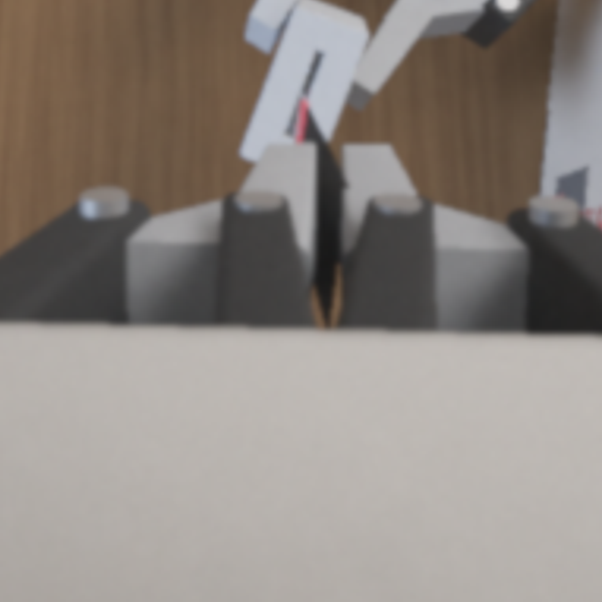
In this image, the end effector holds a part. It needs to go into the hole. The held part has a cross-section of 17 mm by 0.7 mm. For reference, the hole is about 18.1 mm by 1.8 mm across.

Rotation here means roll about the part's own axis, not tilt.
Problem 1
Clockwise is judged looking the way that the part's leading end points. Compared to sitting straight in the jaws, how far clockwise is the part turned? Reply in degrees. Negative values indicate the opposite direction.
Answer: 6.9

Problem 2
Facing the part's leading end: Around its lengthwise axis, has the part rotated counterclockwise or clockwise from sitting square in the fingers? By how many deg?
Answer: Counterclockwise, 6.9 deg

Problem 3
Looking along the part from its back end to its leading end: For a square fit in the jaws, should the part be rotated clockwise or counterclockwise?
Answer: Counterclockwise

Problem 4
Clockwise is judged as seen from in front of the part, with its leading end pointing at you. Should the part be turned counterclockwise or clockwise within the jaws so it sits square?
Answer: Clockwise
